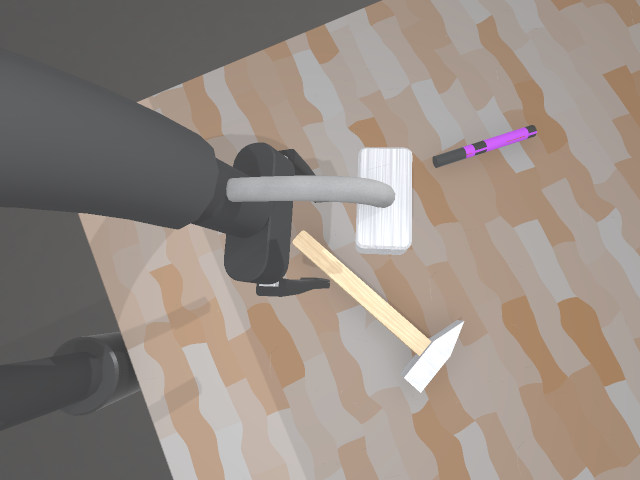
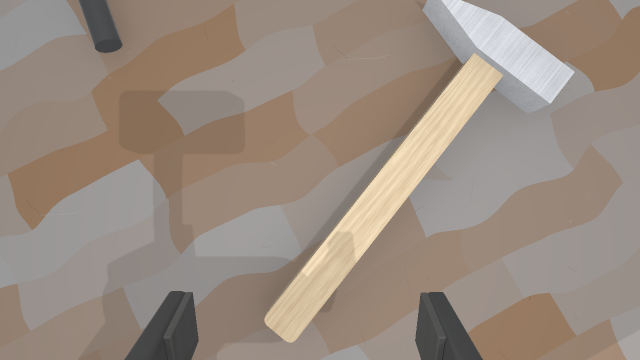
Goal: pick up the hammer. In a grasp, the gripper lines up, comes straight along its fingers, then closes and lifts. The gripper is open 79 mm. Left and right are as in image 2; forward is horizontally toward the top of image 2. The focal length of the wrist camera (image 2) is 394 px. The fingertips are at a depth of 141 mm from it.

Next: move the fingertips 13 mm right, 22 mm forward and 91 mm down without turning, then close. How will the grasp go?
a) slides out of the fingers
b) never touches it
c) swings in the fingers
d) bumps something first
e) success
a
